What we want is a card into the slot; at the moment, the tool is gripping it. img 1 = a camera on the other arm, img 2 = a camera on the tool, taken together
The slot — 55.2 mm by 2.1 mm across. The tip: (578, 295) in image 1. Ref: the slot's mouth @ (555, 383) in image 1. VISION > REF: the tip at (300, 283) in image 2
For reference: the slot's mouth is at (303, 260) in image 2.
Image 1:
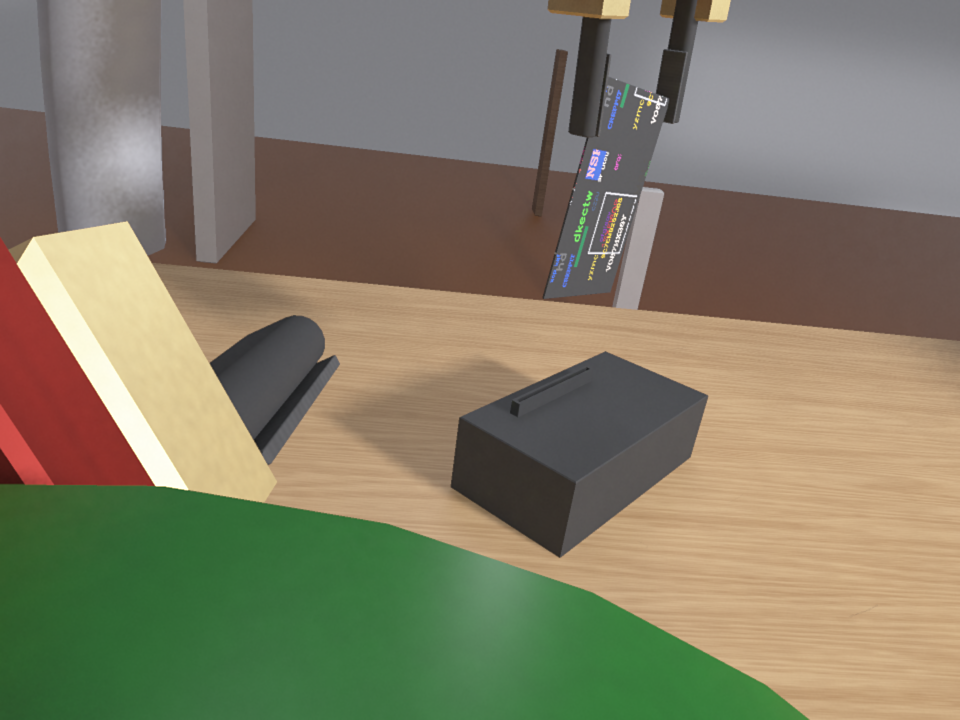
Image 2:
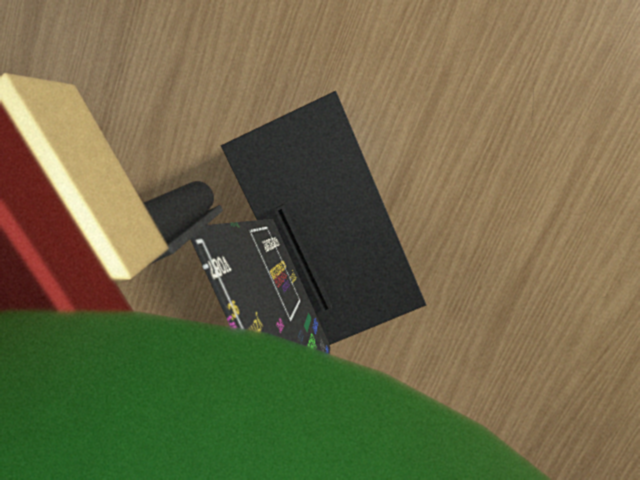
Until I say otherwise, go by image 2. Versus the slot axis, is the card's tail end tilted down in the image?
No
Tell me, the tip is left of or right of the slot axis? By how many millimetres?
Right, 1 mm
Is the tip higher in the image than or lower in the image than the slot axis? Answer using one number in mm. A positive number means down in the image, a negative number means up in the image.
-3
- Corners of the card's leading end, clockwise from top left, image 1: (544, 298), (607, 292), (608, 292), (545, 299)
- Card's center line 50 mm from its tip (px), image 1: (612, 179)
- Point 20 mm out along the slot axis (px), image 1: (562, 344)
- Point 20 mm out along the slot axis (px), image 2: (301, 272)
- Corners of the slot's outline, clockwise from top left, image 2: (277, 211), (281, 209), (328, 308), (324, 310)
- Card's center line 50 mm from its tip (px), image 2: (281, 316)
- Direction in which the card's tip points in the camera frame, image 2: [0.05, -0.07, 1.00]
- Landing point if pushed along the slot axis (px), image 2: (306, 256)
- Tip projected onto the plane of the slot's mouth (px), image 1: (561, 384)
